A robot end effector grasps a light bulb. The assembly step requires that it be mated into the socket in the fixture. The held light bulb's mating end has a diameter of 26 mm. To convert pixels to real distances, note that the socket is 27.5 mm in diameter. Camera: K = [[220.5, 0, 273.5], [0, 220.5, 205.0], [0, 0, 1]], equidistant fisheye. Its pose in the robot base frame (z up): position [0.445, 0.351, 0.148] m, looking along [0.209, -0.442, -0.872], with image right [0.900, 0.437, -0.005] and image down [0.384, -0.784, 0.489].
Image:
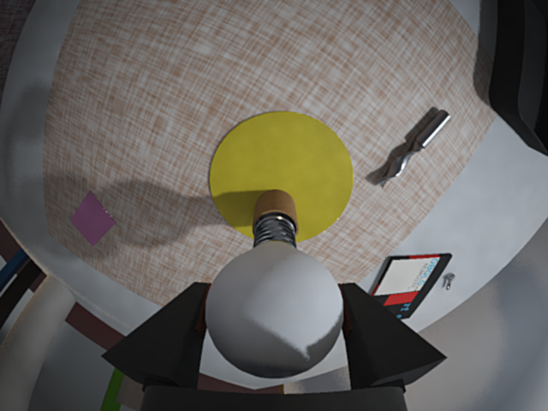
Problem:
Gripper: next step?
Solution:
It's lined up and straight, so push it straight in.
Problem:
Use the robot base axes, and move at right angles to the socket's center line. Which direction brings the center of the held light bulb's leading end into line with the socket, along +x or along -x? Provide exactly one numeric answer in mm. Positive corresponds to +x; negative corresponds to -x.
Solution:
0.3
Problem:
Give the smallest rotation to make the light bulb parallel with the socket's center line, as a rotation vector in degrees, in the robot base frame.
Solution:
[0, 0, 0]
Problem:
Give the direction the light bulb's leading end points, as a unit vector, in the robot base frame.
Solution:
[0.00, 0.00, -1.00]
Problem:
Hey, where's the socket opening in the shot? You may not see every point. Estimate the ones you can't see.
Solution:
(275, 230)
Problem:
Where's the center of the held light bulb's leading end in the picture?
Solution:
(274, 231)
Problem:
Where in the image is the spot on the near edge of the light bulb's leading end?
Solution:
(274, 216)
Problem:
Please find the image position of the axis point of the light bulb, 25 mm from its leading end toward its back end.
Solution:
(274, 258)
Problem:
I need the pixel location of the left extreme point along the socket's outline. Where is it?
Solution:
(254, 229)
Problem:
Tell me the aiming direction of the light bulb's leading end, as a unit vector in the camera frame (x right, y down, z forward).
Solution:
[0.01, -0.49, 0.87]
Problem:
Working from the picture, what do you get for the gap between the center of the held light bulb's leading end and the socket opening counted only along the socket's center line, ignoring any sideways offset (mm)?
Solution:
1.8
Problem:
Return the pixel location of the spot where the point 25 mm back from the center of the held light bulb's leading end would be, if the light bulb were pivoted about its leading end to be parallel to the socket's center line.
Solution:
(274, 258)
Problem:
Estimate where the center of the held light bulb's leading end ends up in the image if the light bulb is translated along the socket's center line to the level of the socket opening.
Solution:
(274, 230)
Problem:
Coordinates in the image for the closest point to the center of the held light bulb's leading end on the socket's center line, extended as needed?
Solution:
(275, 231)
